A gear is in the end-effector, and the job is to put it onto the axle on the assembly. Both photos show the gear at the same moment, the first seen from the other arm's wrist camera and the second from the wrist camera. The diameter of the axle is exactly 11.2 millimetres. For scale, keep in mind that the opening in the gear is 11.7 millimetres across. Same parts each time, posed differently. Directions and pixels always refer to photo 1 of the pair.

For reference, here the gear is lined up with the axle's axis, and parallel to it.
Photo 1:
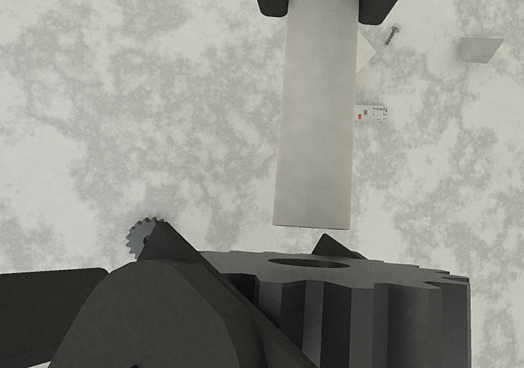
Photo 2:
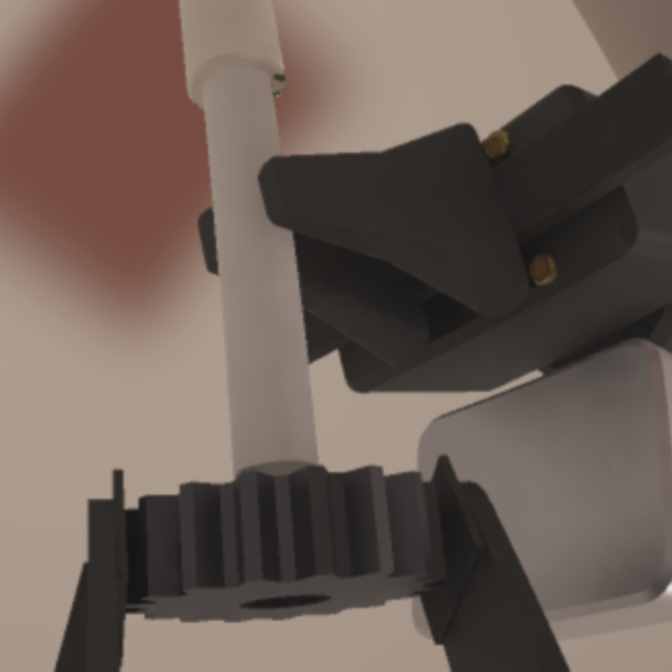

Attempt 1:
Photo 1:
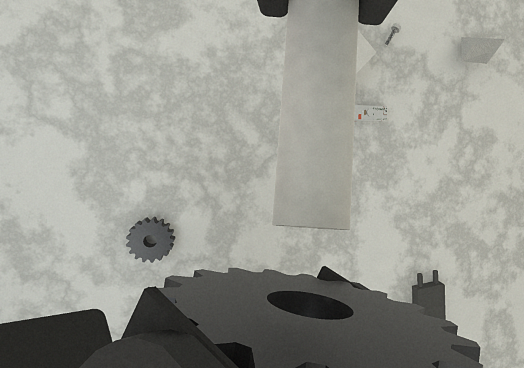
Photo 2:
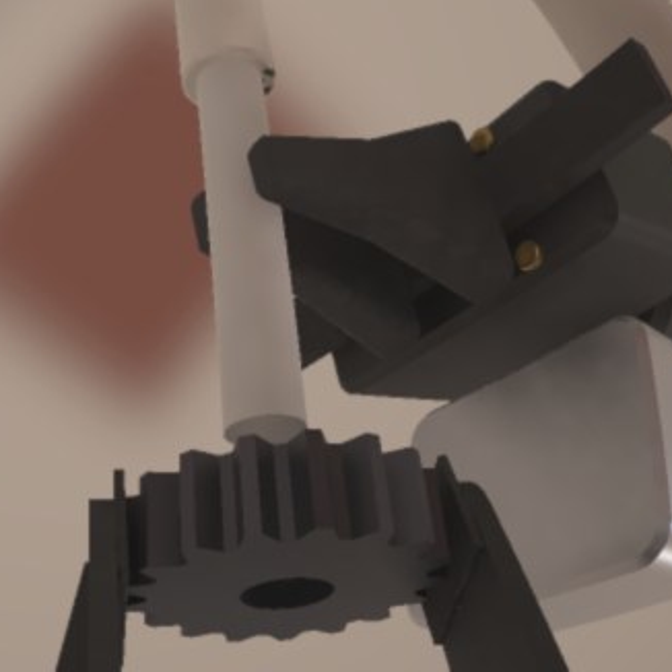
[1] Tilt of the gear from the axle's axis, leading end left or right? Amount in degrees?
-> right, 5.4 deg
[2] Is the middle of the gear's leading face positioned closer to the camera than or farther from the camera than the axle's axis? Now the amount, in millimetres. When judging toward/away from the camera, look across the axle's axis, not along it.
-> closer, 1.7 mm
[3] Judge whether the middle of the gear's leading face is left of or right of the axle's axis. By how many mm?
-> right, 0.5 mm
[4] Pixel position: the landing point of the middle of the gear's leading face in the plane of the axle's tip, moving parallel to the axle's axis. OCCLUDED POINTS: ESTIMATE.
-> [314, 227]
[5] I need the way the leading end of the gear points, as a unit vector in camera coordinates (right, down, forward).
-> [0.15, -0.98, 0.08]
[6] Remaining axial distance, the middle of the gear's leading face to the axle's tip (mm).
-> 10.1 mm

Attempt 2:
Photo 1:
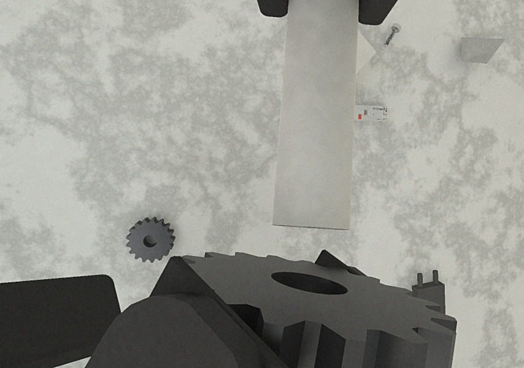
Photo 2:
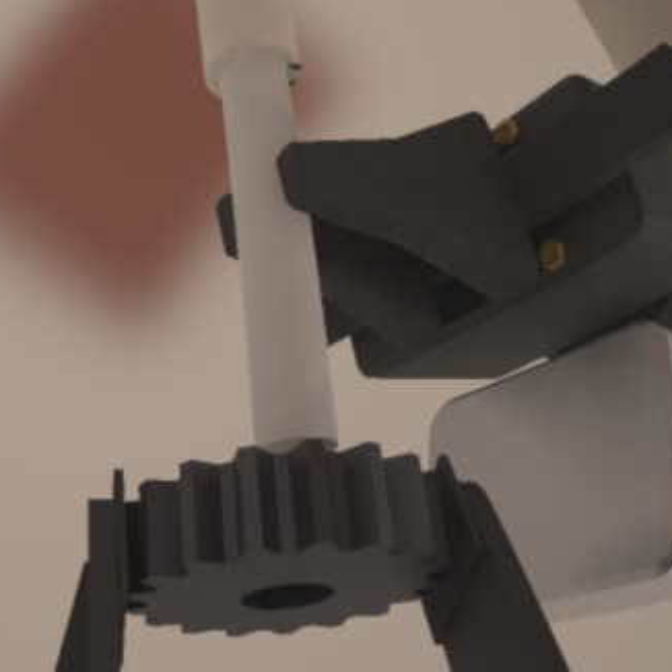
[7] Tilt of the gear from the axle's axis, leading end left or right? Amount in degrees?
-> right, 6.9 deg
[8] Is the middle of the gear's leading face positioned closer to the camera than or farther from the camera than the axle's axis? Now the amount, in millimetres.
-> farther, 3.4 mm
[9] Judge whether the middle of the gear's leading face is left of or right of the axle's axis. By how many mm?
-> right, 0.2 mm
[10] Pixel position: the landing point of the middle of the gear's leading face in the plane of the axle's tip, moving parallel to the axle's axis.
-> [312, 228]
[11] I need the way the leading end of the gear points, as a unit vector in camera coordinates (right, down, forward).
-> [0.18, -0.98, 0.07]
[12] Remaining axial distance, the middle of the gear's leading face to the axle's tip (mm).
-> 8.1 mm

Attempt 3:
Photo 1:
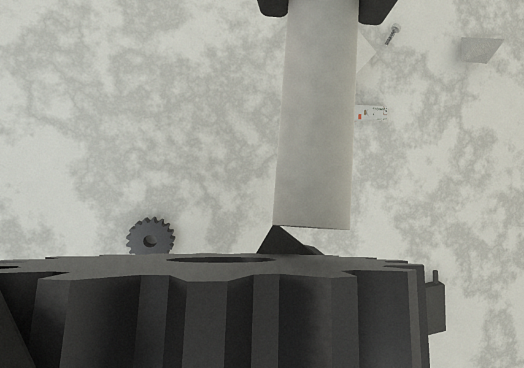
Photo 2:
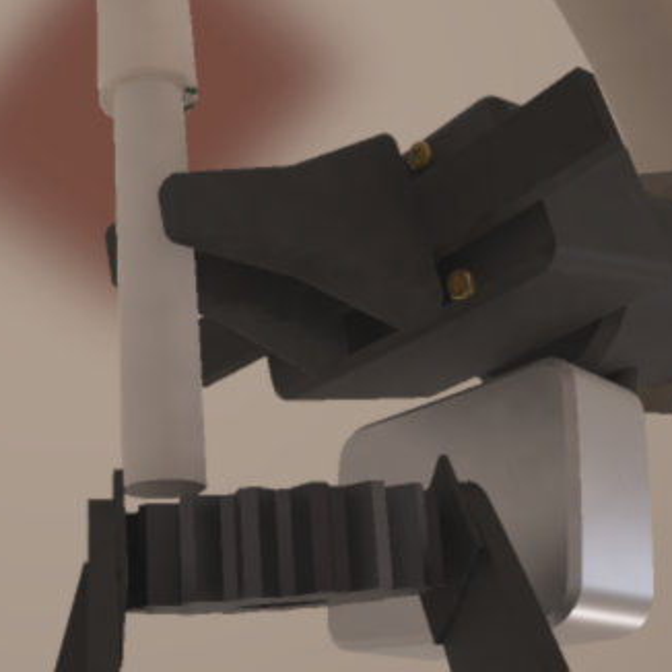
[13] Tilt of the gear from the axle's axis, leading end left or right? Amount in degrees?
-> left, 3.0 deg
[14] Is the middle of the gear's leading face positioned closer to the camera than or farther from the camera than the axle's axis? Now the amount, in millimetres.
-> closer, 10.4 mm
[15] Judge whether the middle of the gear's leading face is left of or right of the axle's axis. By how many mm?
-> left, 10.4 mm
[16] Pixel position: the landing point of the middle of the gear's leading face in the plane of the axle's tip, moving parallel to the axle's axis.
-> [227, 220]
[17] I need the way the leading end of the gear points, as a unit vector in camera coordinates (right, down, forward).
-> [0.01, -0.98, 0.18]
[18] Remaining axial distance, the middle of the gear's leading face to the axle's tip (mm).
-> 4.2 mm
